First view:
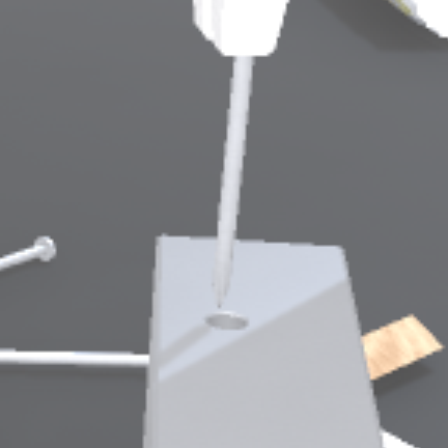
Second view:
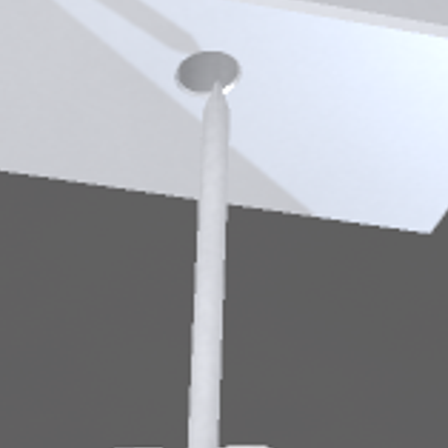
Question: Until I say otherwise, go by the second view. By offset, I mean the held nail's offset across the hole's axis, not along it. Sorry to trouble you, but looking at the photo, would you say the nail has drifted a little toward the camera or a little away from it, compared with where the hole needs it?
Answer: toward
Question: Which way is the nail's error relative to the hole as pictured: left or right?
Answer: Right
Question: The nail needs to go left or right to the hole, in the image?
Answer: Left
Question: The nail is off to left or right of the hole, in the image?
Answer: Right
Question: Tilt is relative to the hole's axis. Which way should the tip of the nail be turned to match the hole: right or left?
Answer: Left
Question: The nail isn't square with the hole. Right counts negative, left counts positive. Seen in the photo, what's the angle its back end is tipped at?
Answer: 5°
